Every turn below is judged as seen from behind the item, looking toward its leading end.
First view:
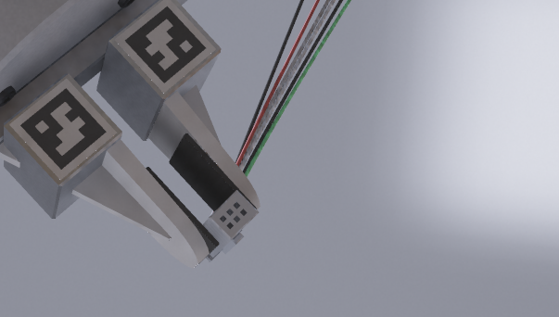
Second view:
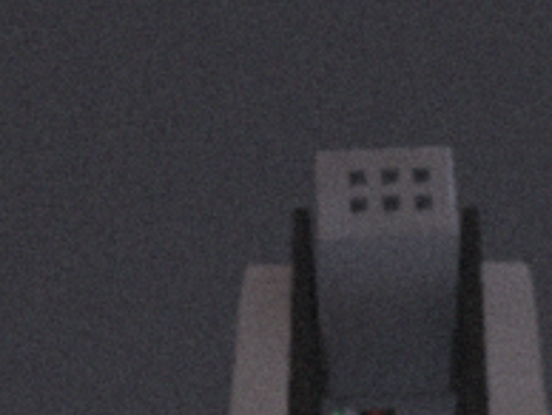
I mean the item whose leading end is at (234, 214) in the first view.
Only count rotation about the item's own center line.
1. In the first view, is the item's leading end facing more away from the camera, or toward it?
Toward
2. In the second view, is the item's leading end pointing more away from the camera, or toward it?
Toward
